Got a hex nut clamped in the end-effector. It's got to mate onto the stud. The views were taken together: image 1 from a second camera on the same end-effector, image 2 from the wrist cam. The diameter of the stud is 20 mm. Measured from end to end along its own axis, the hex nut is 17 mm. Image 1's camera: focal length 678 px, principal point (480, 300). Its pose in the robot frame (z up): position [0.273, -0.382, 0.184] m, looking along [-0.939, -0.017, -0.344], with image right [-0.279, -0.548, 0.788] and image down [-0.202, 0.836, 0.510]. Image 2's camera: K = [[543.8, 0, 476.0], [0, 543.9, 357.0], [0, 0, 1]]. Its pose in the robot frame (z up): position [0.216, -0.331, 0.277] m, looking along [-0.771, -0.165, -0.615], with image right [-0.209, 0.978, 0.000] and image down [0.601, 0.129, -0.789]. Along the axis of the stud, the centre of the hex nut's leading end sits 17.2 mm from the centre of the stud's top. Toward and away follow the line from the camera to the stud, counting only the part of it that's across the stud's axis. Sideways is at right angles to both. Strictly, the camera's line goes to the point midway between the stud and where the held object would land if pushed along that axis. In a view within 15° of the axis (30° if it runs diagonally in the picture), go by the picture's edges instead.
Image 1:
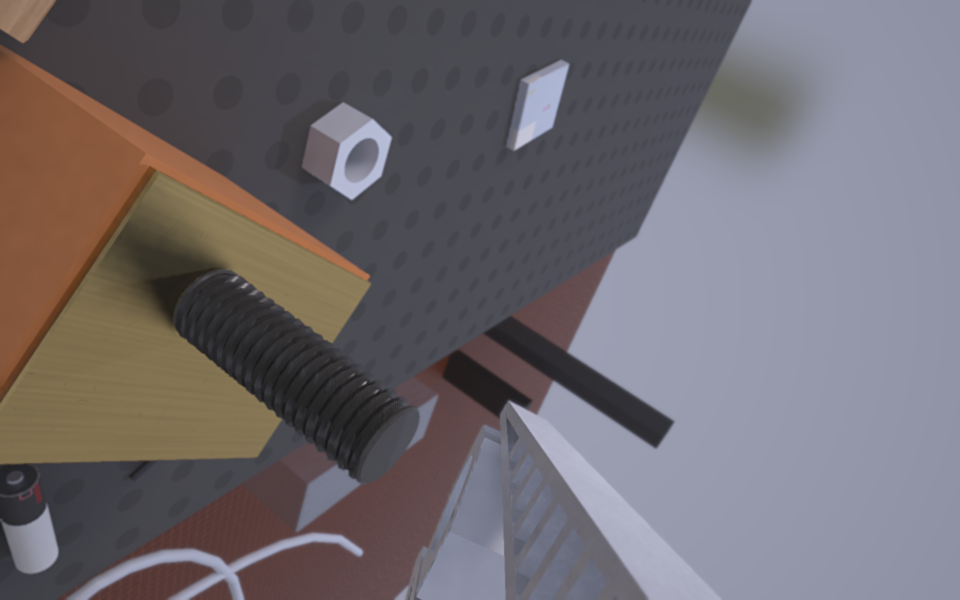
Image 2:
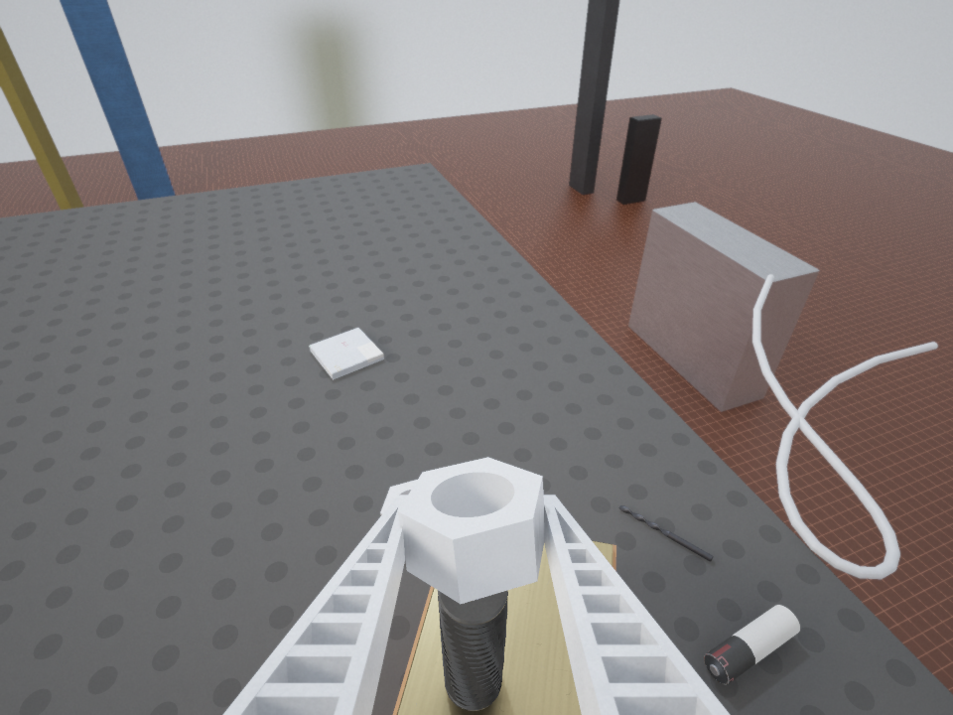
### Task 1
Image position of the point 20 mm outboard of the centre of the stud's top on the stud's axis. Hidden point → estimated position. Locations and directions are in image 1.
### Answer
(466, 505)
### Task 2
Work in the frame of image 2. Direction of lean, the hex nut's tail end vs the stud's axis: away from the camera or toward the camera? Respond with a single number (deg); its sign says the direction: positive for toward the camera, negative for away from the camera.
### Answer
-21.0
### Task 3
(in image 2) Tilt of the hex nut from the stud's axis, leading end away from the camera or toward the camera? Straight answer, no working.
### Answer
toward
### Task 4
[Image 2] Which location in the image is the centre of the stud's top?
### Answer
(472, 588)
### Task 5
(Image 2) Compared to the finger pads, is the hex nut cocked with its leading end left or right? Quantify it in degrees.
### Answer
5.2° right
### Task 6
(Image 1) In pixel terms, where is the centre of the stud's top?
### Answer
(391, 447)
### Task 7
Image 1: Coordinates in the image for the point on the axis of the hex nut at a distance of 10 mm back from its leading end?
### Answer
(497, 524)
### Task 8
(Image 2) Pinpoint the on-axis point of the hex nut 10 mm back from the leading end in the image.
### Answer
(475, 518)
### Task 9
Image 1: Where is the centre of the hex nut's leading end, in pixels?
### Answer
(451, 503)
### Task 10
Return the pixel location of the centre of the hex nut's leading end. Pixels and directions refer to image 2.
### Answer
(478, 552)
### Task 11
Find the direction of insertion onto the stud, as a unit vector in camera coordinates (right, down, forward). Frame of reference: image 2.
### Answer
[0.00, 0.79, 0.61]
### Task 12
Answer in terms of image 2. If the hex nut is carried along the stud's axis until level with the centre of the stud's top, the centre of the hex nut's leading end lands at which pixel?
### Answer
(478, 588)
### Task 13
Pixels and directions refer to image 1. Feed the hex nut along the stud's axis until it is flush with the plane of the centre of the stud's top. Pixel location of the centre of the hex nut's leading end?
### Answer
(387, 453)
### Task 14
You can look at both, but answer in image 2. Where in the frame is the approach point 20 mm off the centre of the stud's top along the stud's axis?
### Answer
(472, 545)
